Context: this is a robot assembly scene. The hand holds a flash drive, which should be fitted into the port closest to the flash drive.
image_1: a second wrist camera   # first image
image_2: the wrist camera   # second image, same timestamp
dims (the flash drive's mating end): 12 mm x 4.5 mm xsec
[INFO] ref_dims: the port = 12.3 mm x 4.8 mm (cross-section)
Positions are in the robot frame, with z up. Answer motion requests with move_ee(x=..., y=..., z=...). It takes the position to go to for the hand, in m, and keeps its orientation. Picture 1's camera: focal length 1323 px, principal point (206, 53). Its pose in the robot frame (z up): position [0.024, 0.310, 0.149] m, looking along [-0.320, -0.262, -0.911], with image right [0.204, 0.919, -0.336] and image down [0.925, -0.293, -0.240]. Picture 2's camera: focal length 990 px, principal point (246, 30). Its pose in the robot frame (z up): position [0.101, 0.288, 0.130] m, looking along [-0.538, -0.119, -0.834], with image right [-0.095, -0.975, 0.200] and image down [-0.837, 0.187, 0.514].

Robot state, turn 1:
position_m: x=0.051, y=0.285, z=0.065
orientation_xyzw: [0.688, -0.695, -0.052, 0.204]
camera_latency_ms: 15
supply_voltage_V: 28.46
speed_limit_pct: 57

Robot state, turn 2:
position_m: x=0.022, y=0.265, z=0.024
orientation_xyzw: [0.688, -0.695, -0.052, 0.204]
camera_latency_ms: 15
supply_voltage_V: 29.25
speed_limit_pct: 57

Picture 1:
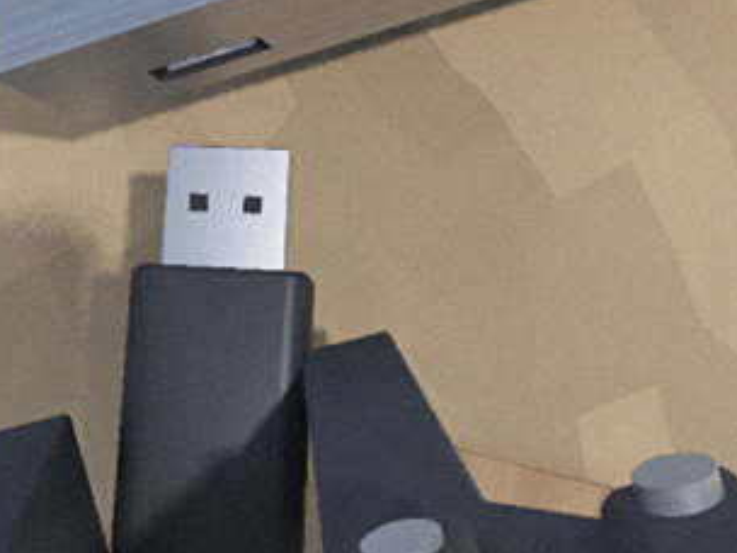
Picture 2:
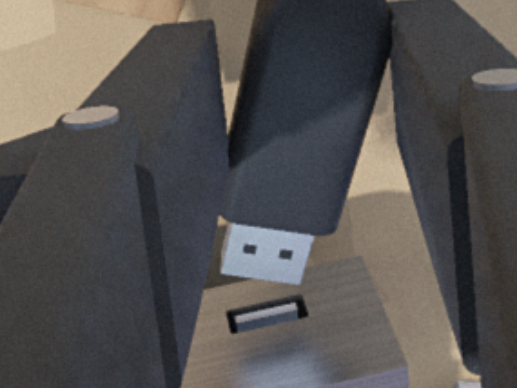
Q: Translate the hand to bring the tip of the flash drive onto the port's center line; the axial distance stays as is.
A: move_ee(x=0.022, y=0.265, z=0.024)
